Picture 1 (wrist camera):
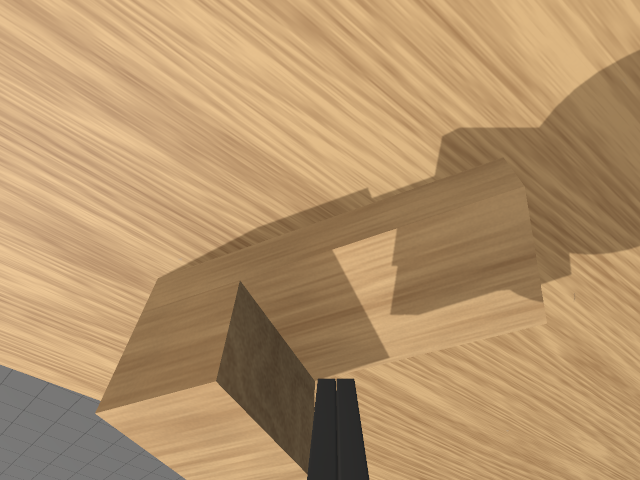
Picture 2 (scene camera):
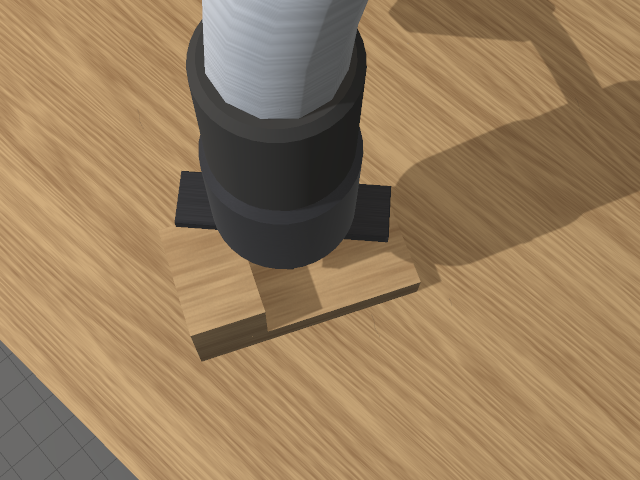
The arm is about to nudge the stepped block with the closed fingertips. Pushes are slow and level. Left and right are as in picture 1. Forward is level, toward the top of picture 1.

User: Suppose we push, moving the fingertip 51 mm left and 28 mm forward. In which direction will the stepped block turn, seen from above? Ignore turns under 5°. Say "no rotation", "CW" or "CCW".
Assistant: CCW
